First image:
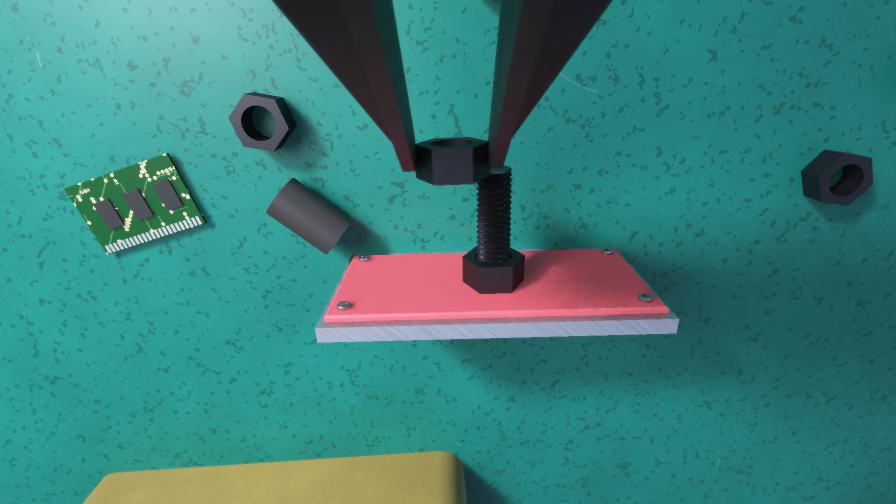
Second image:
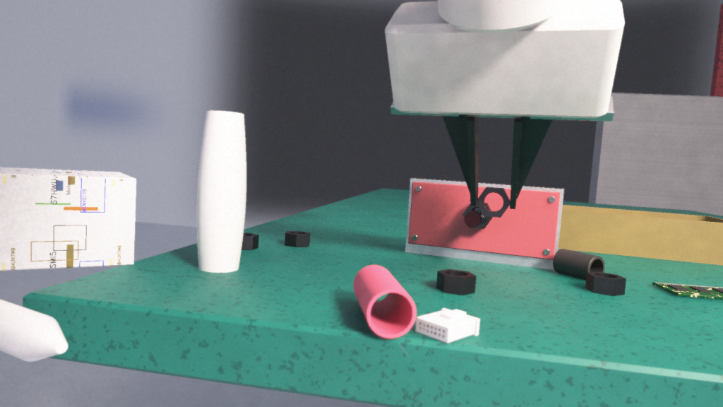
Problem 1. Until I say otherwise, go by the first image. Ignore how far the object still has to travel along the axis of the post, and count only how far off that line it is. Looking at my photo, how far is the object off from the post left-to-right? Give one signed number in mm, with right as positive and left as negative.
-13 mm

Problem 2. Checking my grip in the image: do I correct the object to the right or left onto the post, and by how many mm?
Right, 13 mm

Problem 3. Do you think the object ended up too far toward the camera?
Yes

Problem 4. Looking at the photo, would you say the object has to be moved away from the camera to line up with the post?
Yes
